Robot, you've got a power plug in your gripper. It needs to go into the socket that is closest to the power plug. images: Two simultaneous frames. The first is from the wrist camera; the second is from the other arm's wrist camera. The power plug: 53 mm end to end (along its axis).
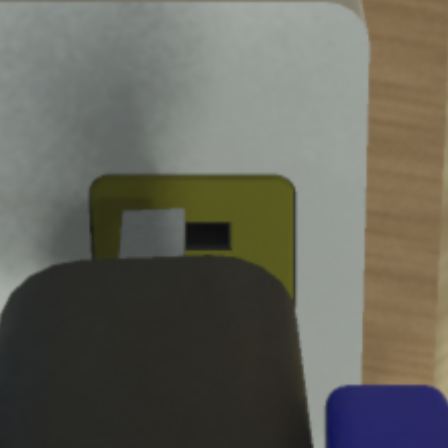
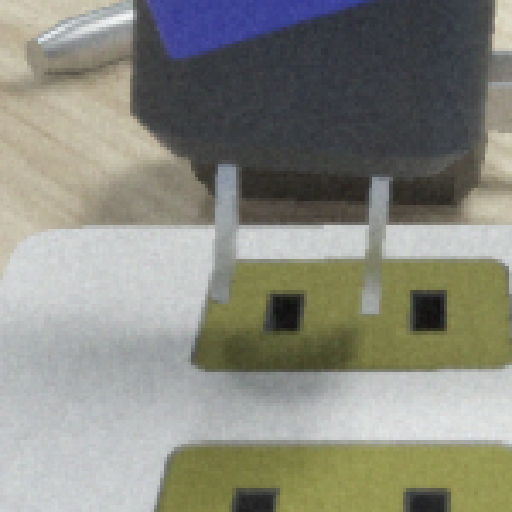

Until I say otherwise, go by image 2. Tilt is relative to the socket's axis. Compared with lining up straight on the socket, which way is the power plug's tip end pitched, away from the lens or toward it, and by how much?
Toward the lens, 4°
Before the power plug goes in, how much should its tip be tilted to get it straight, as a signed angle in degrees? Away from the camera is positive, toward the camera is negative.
+4°
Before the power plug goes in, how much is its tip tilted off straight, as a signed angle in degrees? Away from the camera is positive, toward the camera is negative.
-4°
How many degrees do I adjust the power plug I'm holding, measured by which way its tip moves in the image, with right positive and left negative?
6°
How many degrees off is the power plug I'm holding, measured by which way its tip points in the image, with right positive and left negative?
-6°
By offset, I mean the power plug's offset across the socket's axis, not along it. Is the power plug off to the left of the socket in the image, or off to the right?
It's off to the left.
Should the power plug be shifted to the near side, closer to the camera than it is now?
No
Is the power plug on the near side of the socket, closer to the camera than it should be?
Yes
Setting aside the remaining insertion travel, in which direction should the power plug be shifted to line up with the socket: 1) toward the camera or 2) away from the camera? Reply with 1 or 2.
2
